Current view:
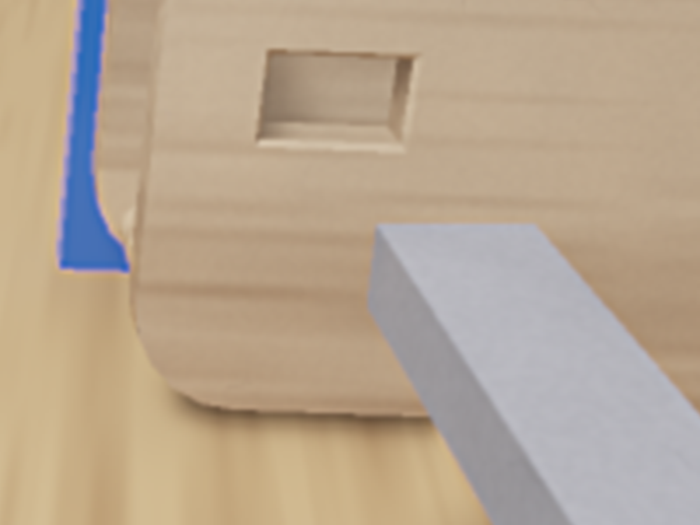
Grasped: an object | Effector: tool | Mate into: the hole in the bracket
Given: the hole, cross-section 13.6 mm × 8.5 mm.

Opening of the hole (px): [337, 101]
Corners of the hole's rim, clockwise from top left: [272, 55], [415, 60], [401, 146], [261, 141]
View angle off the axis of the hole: 22°
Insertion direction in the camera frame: [0.00, -0.40, 0.92]
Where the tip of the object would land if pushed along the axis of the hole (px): [336, 107]
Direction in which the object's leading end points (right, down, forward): [0.00, -0.40, 0.92]
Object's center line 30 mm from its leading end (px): [583, 454]
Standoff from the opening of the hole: 38.7 mm
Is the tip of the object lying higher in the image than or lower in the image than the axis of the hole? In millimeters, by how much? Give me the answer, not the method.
Lower, 0.6 mm
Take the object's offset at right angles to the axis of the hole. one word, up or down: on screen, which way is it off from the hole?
down
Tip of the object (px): [449, 265]
